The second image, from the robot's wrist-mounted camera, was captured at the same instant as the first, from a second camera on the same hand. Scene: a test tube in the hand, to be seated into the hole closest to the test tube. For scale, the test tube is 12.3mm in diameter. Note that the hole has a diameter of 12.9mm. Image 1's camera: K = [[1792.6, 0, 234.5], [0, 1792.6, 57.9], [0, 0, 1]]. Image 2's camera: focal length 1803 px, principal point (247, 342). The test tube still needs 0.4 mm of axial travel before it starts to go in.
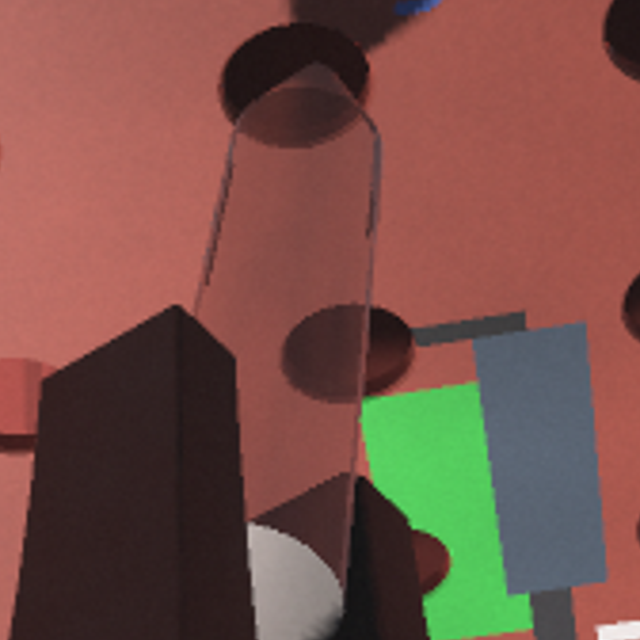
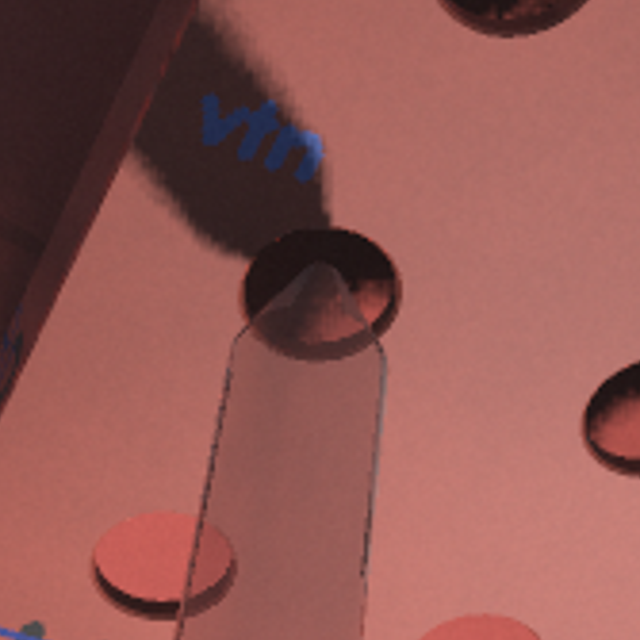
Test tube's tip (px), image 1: (317, 78)
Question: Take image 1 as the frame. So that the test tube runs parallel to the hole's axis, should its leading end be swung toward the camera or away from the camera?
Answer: Toward
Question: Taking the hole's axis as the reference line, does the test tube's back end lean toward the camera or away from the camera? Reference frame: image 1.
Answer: Toward
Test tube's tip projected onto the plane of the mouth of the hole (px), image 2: (321, 274)
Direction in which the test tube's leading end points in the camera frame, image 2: [0.12, -0.65, 0.75]
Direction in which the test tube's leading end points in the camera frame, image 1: [0.12, -0.52, 0.85]
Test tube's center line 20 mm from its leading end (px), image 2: (296, 447)
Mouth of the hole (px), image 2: (320, 295)
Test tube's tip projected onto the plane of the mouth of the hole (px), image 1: (317, 75)
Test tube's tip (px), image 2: (321, 277)
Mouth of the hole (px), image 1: (297, 87)
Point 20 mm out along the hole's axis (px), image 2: (339, 448)
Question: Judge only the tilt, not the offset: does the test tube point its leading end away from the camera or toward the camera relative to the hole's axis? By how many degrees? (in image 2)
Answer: 4° toward
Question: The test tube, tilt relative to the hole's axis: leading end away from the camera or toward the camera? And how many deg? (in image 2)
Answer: 4° toward
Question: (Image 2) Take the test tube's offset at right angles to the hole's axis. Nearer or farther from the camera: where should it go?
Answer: farther
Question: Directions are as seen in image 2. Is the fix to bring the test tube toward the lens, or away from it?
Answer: Away from the lens, 2.0 mm.
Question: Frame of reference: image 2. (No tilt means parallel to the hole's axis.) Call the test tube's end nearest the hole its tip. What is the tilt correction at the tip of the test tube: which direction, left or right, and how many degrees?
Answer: Left, 10°
